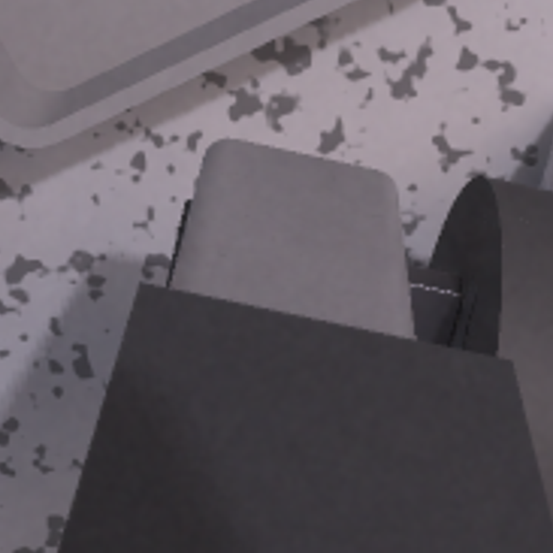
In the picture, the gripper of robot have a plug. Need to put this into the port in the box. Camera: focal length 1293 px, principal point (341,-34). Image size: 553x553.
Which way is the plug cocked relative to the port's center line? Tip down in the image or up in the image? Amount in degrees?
0.0°

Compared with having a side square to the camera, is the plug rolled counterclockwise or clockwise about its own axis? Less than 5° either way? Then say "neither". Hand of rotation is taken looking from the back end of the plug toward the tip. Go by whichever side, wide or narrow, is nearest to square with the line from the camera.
clockwise

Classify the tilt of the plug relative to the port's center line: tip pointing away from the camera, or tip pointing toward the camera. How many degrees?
0.0°

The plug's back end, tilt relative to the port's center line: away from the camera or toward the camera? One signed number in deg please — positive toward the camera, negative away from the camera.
0.0

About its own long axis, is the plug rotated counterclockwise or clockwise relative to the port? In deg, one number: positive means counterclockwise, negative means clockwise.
0.0
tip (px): (448,333)
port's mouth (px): (460,335)
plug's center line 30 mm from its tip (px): (175,275)
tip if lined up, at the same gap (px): (448,333)
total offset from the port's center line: 0.1 mm
